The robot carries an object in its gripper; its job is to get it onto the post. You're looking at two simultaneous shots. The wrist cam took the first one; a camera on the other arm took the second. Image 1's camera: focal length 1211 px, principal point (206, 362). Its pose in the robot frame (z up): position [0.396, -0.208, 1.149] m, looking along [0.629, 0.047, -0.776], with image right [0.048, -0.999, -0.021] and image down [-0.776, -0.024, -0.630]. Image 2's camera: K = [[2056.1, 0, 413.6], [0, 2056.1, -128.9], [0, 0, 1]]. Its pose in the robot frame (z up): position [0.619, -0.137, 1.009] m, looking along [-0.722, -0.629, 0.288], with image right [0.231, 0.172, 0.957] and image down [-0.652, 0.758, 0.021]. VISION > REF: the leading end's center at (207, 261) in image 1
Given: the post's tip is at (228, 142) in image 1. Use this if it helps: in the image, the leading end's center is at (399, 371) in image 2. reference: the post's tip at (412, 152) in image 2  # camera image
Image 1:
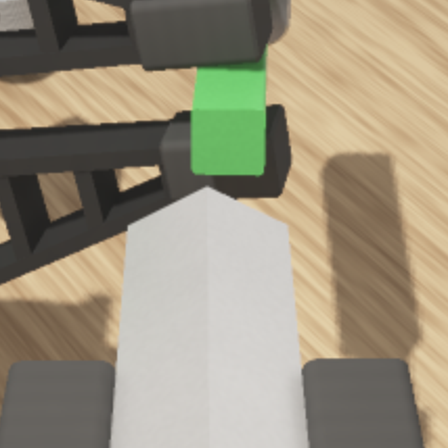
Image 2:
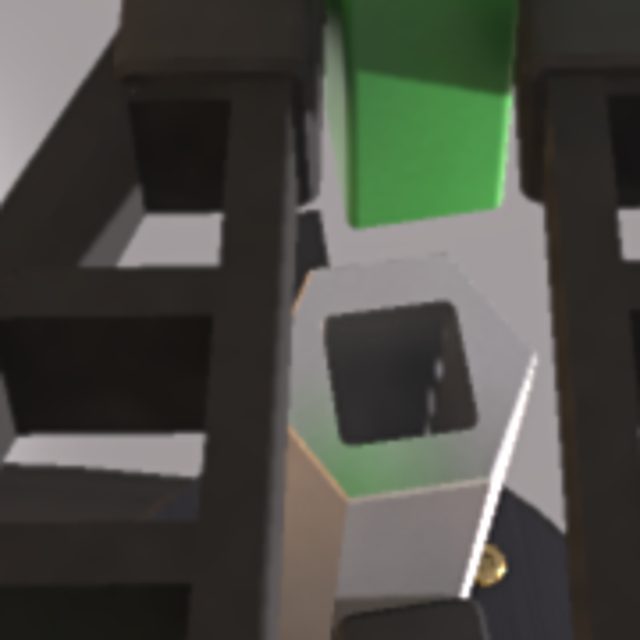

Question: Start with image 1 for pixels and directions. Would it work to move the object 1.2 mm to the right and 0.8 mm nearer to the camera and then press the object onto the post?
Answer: Not yet. Tilt the object's back end 3.3 degrees to the left and 2.4 degrees nearer to the camera, pivoting on its leading end. Then make that move, and push it straight on.
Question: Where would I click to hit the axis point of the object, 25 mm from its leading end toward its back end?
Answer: (209, 413)
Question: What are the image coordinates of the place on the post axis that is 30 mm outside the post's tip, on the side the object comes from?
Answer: (217, 272)
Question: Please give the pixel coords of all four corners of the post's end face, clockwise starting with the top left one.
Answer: (191, 108), (265, 110), (264, 175), (192, 174)
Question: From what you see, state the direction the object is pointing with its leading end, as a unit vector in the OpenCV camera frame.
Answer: [0.00, -0.66, 0.75]
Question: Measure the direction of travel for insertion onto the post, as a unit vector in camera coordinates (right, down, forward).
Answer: [0.05, -0.62, 0.78]
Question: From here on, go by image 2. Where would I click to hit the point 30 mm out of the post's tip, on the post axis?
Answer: (405, 374)
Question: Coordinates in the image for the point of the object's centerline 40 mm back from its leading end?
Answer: (368, 562)
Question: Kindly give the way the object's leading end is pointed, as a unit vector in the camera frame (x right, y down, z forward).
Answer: [0.07, -0.60, -0.79]
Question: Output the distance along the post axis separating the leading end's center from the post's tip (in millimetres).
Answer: 26.7 mm
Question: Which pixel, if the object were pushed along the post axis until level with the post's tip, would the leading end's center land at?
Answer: (404, 171)
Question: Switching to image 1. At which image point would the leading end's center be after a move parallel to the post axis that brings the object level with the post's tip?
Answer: (218, 147)
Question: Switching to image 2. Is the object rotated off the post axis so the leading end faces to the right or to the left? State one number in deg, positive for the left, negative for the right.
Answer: -3.2
